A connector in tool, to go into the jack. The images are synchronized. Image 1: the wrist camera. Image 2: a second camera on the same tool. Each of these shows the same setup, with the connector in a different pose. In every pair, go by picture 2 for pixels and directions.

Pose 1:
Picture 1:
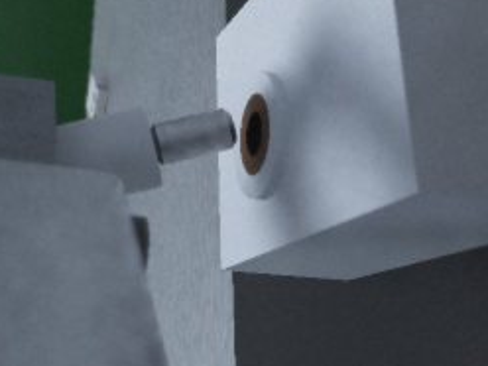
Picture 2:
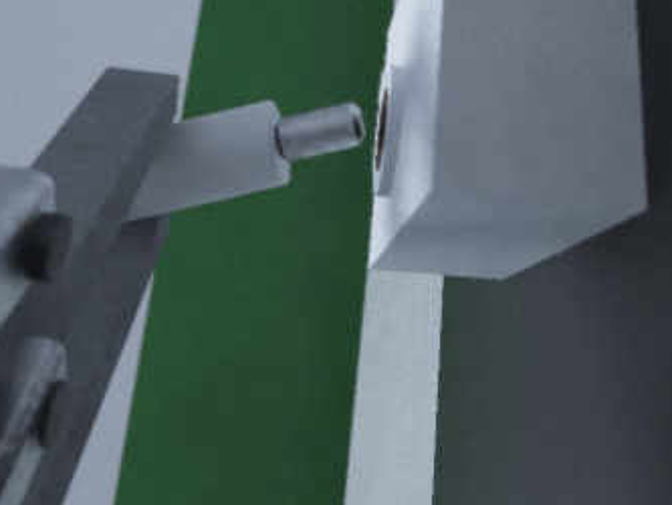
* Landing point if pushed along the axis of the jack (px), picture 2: (381,124)

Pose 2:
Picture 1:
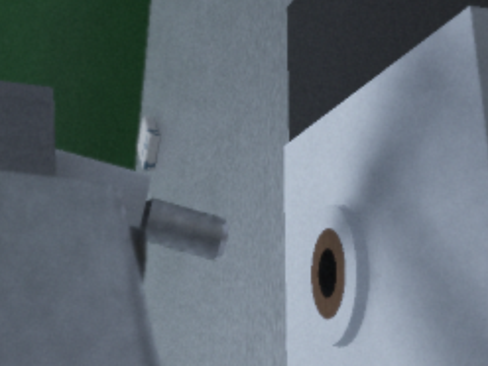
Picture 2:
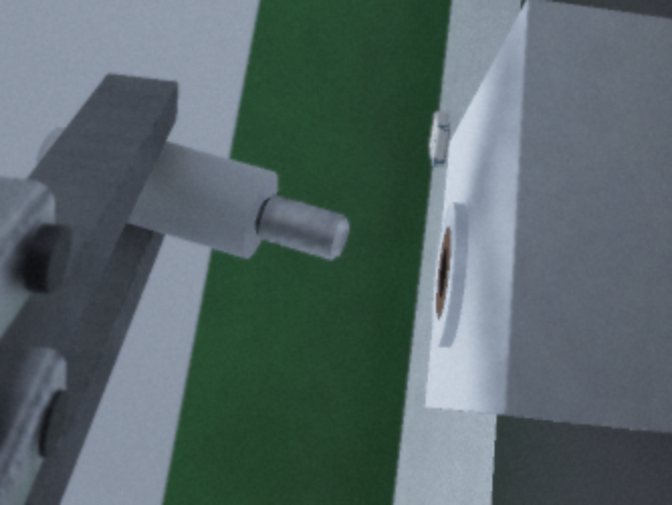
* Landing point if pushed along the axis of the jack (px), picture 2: (443,251)

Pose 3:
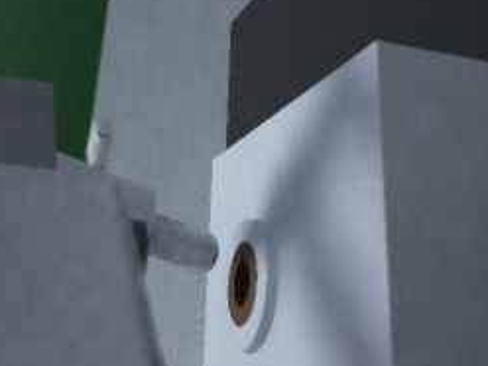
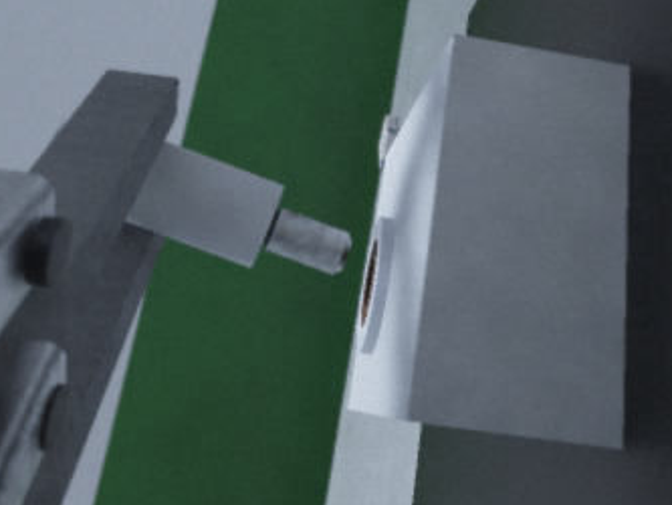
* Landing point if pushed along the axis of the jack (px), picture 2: (370,259)

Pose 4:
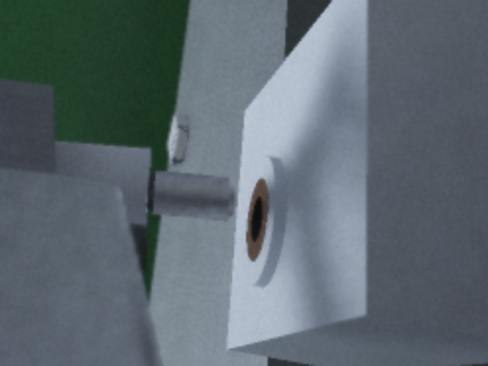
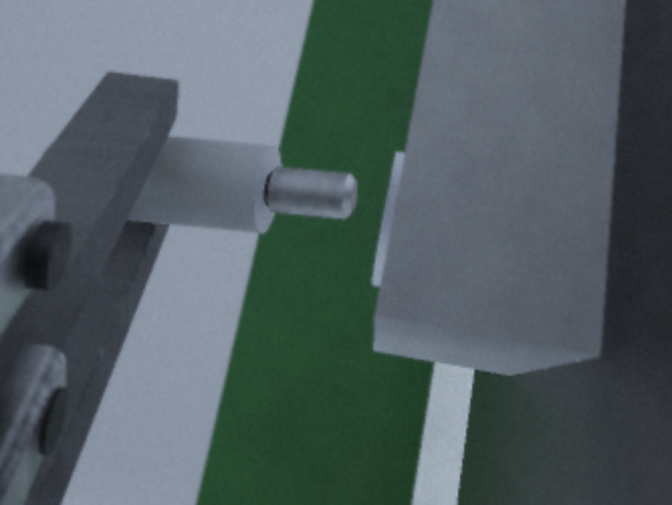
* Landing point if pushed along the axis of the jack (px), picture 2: (386,202)
